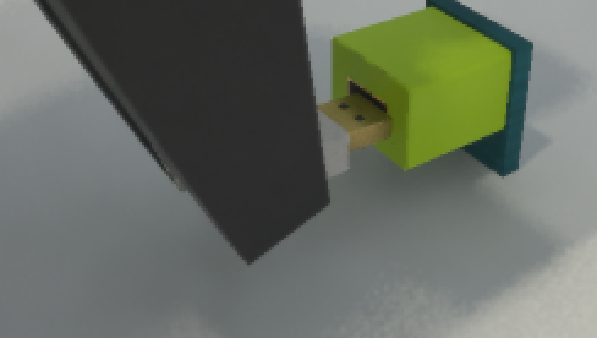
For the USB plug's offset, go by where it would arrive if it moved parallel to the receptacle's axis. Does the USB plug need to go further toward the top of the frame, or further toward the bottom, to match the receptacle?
Further toward the top
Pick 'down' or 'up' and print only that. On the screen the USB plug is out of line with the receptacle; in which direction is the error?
down
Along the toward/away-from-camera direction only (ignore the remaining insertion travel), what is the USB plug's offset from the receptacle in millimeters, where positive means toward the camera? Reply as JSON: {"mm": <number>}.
{"mm": 1.5}
